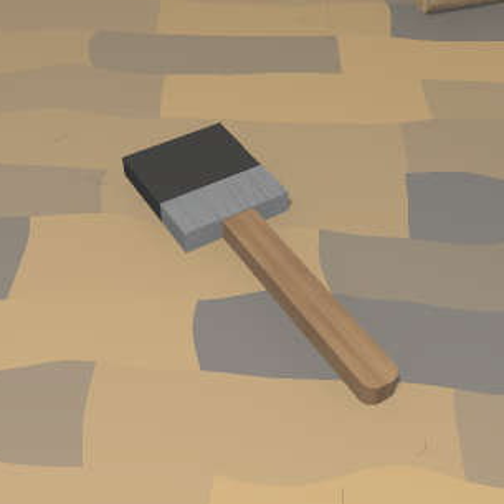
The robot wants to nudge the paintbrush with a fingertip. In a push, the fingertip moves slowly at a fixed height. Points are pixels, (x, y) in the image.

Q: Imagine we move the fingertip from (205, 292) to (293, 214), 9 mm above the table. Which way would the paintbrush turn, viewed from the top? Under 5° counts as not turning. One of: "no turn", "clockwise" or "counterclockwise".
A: counterclockwise
